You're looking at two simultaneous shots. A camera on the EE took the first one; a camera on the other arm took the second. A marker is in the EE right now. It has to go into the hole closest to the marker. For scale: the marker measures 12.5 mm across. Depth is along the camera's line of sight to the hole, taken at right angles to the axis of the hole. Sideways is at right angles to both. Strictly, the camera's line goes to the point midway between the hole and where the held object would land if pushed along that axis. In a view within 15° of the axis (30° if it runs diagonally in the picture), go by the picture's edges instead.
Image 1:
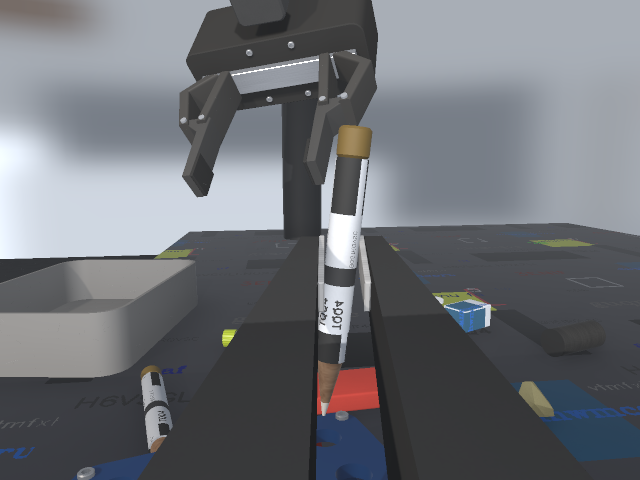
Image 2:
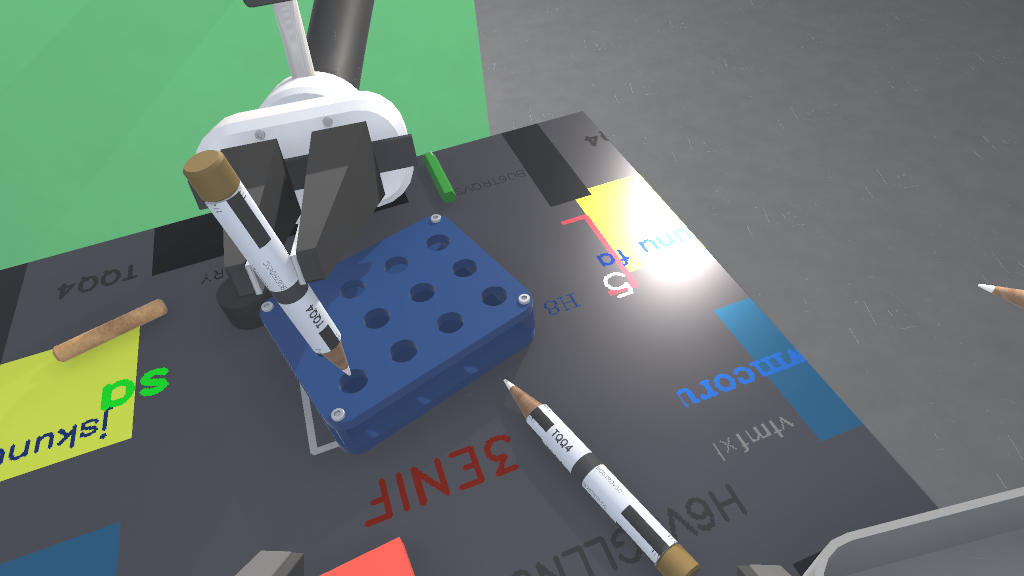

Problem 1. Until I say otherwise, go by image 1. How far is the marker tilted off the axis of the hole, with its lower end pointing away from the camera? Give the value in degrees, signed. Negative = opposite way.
0.1
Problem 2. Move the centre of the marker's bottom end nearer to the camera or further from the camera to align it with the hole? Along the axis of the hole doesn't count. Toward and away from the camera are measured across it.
nearer
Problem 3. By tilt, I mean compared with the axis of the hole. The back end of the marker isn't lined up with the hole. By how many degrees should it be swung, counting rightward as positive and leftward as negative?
-6.6°
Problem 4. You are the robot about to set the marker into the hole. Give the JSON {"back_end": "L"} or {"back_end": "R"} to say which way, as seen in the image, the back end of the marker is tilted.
{"back_end": "R"}
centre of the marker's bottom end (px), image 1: (323, 415)
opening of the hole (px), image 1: (325, 437)
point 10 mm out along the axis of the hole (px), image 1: (324, 414)
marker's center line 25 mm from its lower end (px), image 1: (330, 356)
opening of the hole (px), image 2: (353, 381)
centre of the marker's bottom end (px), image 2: (349, 374)
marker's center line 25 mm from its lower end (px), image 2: (325, 340)
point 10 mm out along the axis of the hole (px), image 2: (347, 367)
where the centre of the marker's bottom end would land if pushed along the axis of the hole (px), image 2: (354, 385)
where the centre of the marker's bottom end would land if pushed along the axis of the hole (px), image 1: (323, 434)
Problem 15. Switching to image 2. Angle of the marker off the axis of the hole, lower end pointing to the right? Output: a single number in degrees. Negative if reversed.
6.3
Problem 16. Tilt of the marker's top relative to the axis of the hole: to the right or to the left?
left
